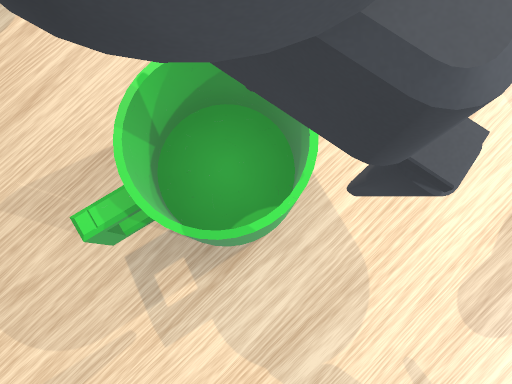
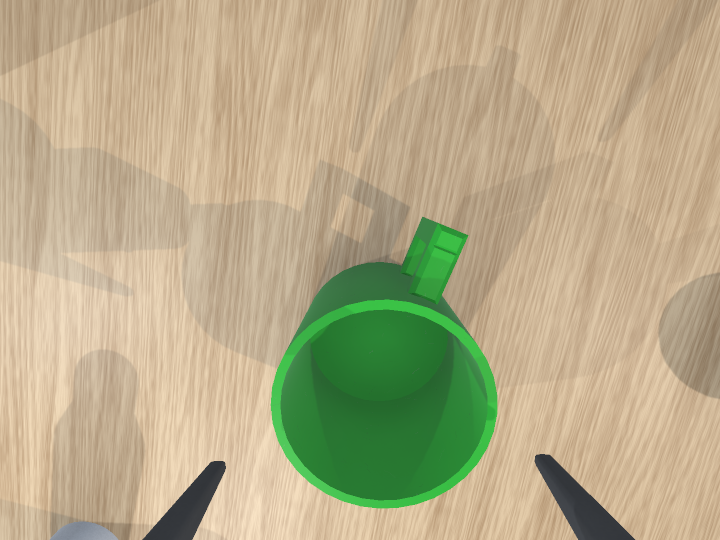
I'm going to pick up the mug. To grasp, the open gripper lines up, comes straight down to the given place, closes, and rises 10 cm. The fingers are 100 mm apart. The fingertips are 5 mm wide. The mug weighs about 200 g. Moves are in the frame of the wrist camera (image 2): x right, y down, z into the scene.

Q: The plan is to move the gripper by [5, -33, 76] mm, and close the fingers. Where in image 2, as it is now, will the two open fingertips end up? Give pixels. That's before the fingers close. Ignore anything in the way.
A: [284, 330] and [480, 324]

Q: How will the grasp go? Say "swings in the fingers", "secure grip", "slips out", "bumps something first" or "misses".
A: secure grip

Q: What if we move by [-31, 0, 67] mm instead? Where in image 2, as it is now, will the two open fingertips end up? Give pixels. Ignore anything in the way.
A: [207, 400] and [411, 394]

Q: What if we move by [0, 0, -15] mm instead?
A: [208, 490] and [557, 484]
